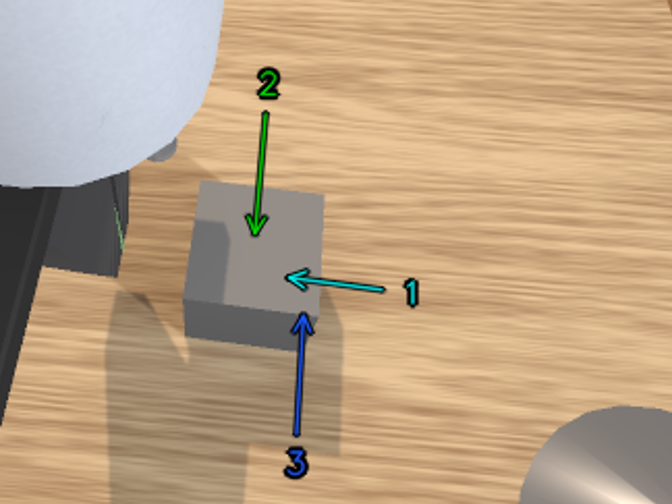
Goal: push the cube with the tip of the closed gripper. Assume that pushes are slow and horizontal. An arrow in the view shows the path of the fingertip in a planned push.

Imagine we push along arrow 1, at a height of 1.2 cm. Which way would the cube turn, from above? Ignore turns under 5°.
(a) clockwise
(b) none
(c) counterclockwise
b

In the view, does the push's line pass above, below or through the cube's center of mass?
Through it

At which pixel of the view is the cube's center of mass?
[252, 268]

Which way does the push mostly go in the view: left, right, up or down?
left

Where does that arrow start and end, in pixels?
From [382, 289] to [289, 277]
